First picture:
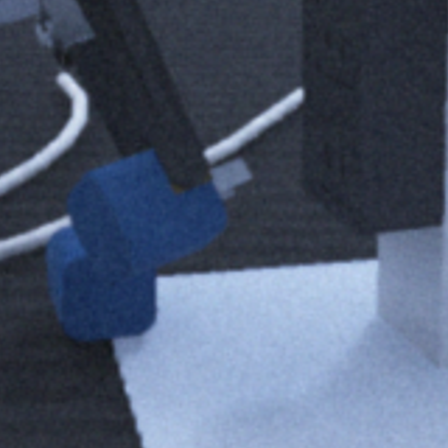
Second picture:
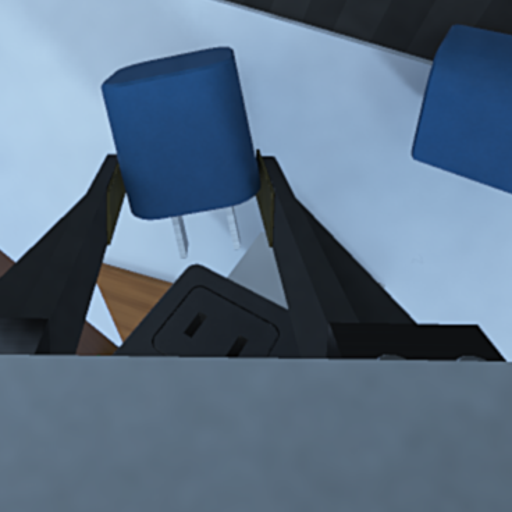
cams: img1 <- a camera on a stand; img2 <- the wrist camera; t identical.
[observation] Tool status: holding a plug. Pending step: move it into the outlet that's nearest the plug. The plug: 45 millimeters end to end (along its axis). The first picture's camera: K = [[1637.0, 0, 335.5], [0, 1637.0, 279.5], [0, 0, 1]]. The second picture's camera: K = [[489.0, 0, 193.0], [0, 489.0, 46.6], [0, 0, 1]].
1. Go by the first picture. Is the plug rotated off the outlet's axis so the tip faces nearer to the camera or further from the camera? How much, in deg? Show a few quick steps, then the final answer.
If it were straight, the plug would be seen about 73° from end-on
It's seen about 61° from end-on
Its back end leans 73 - 61 = 12° nearer to the camera, so its tip points further from the camera
Answer: 12° further
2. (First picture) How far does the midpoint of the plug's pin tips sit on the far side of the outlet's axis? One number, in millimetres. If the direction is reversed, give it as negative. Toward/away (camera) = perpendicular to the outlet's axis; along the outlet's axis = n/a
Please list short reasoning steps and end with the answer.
The first picture: tip at [237, 176], outlet at [334, 160]
The second picture: tip at [210, 247], outlet at [215, 336]
Let g be the gap along the axis, d the offset away from the first picture's camera, and s the offset downward in the first picture
s ≈ 1.5 mm
In the first picture it looks 27.4 mm out along the axis: 0.94 g + 0.35 d = 27.4
In the second picture it looks 0.9 mm across the axis (right is positive): 0.94 d + 0.35 s = 0.9
Solving: g = 29.0 mm, d = 0.4 mm
Answer: 0.4
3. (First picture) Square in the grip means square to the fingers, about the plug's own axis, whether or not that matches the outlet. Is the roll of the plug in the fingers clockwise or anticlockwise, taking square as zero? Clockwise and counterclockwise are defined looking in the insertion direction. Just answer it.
clockwise
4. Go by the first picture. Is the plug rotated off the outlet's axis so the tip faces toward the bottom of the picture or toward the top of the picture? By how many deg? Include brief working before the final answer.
Tip at [237, 176]
30 mm back along its center line: [147, 211]
If it were straight, that would be at [133, 188]
The difference has a component of 24.9 px toward the bottom of the picture
At about 3.69 px/mm, that's 24.9 / 3.69 = 6.7 mm
Its back end leans asin(6.7 / 30) = 13° that way, so its tip points toward the top of the picture
Answer: 13° up
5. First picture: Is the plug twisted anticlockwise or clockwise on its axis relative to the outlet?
anticlockwise
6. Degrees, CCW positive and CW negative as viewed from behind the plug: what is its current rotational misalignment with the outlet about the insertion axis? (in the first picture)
35°
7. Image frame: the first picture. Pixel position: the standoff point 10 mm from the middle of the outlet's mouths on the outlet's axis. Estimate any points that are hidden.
[302, 164]
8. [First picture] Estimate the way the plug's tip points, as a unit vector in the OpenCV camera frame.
[0.78, -0.35, 0.51]
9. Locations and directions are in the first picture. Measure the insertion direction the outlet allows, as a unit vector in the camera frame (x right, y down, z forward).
[0.93, -0.13, 0.35]
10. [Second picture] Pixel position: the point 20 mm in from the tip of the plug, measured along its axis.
[193, 168]
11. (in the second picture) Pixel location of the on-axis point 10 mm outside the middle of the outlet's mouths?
[212, 309]
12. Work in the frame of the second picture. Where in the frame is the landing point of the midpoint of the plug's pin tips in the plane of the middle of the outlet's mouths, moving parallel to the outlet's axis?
[218, 331]
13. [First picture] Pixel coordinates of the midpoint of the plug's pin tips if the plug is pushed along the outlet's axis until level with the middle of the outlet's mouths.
[334, 166]
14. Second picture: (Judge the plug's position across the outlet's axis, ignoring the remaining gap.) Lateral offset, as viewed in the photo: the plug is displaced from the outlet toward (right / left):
Right
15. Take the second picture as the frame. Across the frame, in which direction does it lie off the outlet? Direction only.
right
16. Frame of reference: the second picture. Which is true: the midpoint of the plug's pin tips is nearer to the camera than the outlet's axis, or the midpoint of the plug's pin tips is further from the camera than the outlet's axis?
further
